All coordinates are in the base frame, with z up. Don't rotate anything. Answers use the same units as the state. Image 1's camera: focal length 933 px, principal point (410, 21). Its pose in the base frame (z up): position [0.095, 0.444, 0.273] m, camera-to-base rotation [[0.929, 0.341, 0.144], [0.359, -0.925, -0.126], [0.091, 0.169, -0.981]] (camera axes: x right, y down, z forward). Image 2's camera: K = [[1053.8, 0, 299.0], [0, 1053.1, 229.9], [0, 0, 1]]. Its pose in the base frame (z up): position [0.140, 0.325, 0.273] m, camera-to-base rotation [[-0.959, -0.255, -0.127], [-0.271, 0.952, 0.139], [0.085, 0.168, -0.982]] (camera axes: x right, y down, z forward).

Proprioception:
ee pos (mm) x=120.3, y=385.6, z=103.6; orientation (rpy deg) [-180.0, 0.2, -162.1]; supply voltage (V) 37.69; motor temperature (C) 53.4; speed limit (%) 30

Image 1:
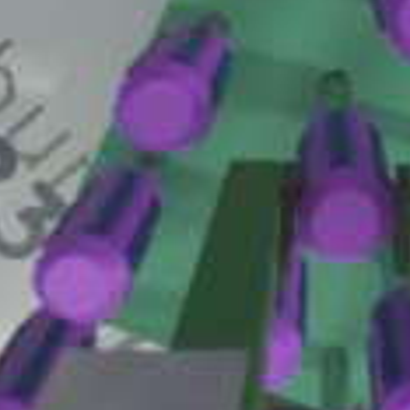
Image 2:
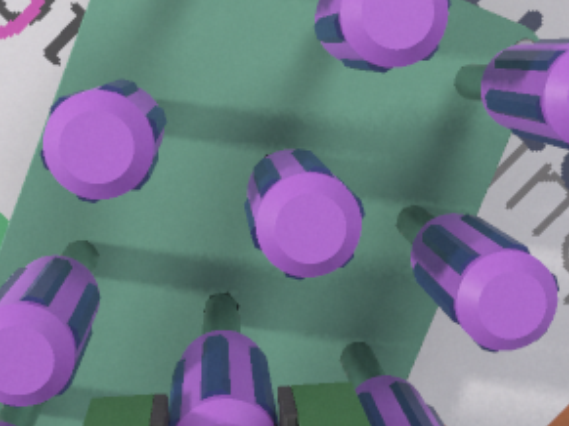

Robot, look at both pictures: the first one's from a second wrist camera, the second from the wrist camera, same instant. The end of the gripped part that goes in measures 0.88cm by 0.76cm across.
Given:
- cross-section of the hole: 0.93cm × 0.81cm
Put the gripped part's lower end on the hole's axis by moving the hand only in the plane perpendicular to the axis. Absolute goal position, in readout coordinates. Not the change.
x=119.9, y=386.1, z=103.6
